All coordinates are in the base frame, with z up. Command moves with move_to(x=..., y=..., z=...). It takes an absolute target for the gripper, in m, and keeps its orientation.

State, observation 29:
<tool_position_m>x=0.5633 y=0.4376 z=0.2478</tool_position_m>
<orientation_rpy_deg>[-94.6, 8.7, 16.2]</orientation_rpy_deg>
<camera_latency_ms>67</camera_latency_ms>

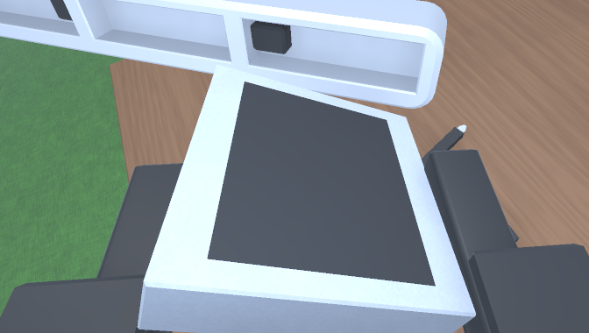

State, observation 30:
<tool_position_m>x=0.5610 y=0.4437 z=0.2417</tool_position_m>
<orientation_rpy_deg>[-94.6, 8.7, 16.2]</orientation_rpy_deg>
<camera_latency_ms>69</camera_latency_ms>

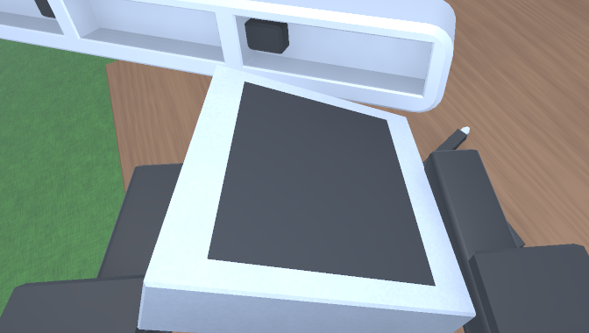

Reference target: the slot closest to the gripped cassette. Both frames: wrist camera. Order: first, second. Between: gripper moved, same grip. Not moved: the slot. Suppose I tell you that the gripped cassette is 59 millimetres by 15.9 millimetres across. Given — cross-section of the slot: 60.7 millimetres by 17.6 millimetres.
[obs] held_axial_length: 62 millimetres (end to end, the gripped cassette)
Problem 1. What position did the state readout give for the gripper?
x=0.5610 y=0.4437 z=0.2417
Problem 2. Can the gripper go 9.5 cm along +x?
move_to(x=0.6560, y=0.4437, z=0.2417)
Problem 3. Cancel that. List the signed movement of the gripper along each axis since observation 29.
x=-0.0023 y=0.0061 z=-0.0061
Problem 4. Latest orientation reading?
[-94.6, 8.7, 16.2]
